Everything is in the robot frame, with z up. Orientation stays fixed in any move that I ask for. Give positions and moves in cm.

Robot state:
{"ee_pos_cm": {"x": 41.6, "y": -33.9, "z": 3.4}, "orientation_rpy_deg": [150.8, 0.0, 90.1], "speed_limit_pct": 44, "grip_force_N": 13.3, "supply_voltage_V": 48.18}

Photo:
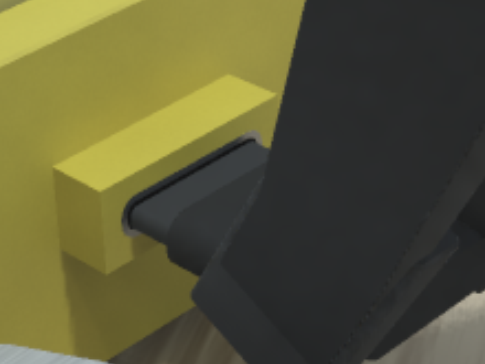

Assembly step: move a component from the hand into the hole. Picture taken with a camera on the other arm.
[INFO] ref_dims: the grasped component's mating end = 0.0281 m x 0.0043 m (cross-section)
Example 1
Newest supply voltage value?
48.18 V
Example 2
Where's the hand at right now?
{"x": 41.6, "y": -33.9, "z": 3.4}
